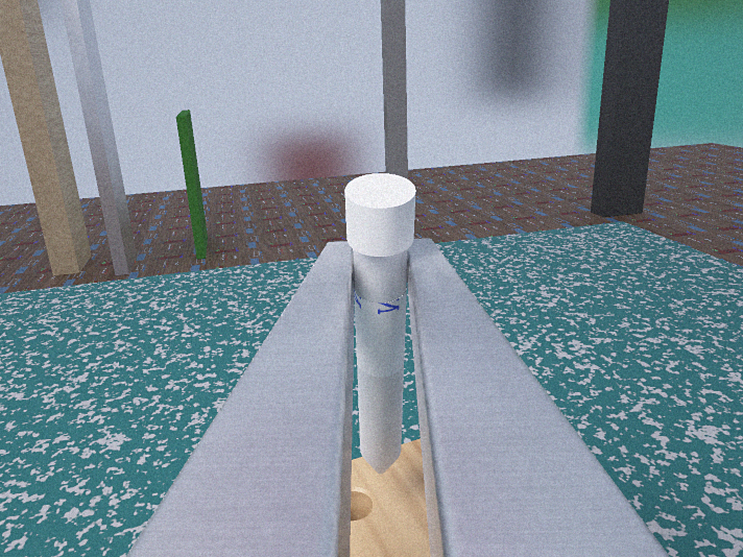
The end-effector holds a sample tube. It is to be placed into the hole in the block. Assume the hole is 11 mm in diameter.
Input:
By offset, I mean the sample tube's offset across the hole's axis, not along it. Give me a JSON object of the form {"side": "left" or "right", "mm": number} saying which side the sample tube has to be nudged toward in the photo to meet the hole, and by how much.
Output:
{"side": "left", "mm": 8.0}

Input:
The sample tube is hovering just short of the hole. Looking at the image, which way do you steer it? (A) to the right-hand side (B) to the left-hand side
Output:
B

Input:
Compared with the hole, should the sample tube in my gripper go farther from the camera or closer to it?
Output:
It should go farther from the camera.

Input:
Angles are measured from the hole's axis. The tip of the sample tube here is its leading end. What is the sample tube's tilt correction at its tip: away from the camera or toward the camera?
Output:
The tip needs 17° toward the camera.

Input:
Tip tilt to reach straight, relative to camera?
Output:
17° toward the camera.

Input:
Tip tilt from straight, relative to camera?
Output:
17° away from the camera.
